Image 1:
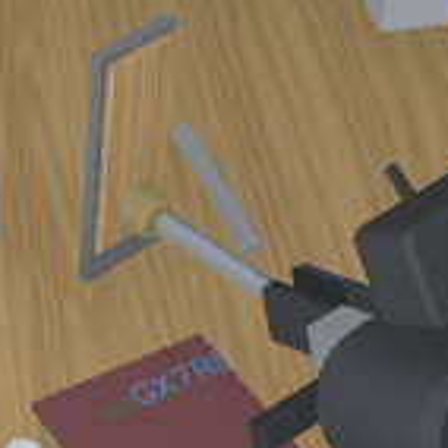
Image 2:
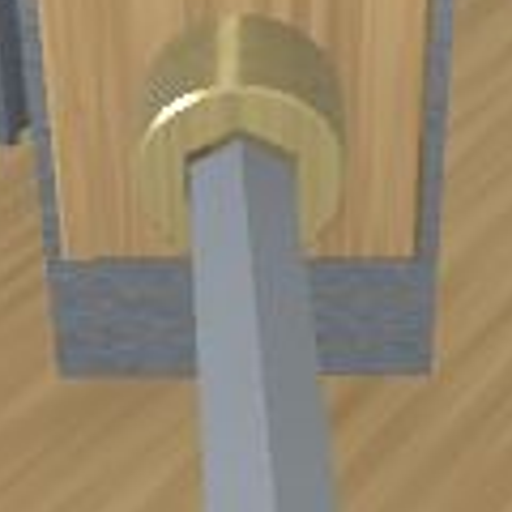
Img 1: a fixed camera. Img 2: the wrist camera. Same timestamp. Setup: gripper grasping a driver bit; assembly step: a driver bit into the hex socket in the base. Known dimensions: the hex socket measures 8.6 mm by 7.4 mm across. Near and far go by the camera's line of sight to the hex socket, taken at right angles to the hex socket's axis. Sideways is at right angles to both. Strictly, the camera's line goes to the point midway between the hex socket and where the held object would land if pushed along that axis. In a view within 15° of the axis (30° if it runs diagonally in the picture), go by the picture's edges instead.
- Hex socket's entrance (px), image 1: [157, 219]
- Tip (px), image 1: [161, 221]
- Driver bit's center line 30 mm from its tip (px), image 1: [234, 269]
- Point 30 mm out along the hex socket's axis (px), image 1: [226, 271]
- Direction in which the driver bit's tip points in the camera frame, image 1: [-0.71, -0.46, 0.53]
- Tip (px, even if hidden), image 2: [240, 186]
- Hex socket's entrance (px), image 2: [241, 181]
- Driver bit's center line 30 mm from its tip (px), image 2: [268, 493]
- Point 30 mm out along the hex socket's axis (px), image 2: [232, 484]
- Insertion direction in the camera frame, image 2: [-0.05, -0.60, 0.80]
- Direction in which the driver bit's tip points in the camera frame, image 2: [-0.12, -0.59, 0.80]
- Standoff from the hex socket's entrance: 1.7 mm
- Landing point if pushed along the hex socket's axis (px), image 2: [240, 172]
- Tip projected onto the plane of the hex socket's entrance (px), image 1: [158, 218]
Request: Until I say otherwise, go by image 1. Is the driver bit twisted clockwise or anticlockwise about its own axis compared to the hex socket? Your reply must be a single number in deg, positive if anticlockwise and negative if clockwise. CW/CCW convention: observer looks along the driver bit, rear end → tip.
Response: 0
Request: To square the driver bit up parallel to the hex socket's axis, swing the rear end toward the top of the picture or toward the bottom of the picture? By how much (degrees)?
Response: Down, 3°
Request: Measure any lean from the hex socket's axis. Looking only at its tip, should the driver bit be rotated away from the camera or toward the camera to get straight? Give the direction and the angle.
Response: Away from the camera, 2°
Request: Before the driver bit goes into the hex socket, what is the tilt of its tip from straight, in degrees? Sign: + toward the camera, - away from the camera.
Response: +2°
